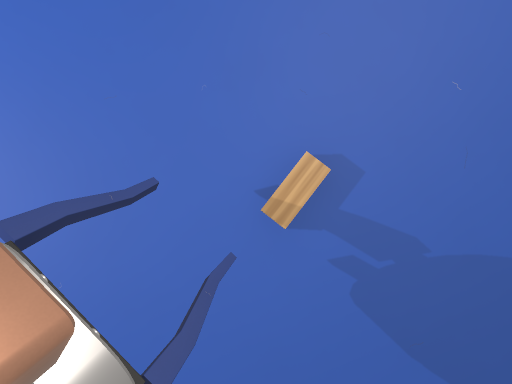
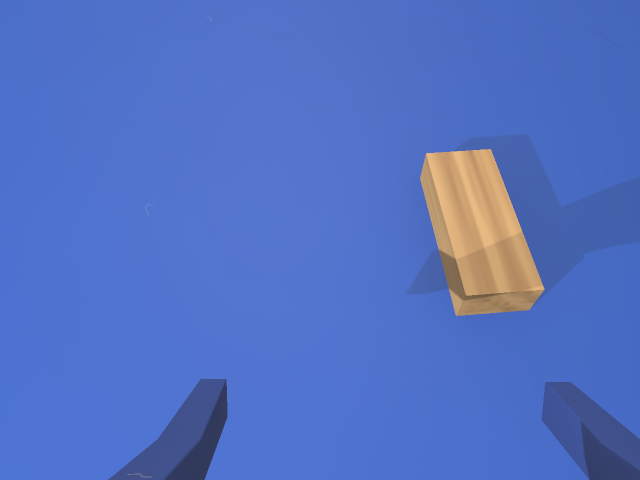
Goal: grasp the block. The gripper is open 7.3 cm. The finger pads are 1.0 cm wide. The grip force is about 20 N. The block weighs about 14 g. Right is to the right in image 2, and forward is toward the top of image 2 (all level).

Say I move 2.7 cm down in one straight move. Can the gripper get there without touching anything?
Yes.

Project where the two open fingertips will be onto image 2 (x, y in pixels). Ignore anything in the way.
(242, 427) and (508, 430)

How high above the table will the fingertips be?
1.4 cm

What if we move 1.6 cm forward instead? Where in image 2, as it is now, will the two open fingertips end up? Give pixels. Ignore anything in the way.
(233, 335) and (527, 337)
